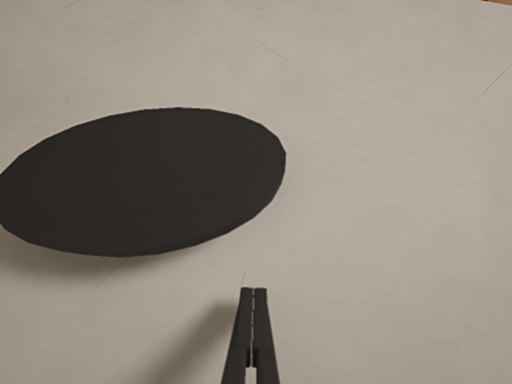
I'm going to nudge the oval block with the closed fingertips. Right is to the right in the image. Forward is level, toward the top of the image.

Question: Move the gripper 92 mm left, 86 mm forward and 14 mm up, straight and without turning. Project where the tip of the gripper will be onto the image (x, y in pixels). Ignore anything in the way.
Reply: (87, 129)

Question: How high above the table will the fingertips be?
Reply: 22 mm

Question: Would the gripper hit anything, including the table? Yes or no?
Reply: Yes
